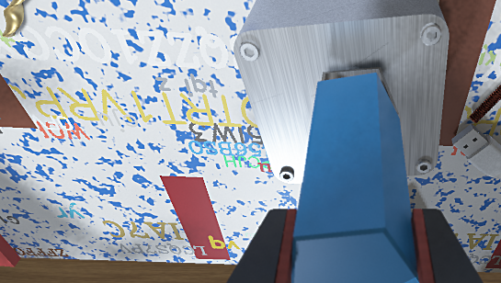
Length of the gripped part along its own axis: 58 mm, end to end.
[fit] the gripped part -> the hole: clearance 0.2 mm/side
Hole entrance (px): (355, 104)
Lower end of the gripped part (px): (353, 111)
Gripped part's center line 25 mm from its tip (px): (352, 164)
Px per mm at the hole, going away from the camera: 2.6
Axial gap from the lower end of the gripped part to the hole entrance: 1.49 cm
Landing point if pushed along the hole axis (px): (354, 86)
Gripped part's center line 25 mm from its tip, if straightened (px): (353, 165)
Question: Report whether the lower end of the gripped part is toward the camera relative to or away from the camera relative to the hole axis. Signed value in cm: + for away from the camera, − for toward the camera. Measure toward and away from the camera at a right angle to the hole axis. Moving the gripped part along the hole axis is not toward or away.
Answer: -0.68
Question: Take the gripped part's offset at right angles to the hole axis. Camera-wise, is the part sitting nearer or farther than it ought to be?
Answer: nearer
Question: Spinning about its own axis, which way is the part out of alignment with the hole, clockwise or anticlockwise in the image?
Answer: It's out anticlockwise.
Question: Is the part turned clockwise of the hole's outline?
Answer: No.
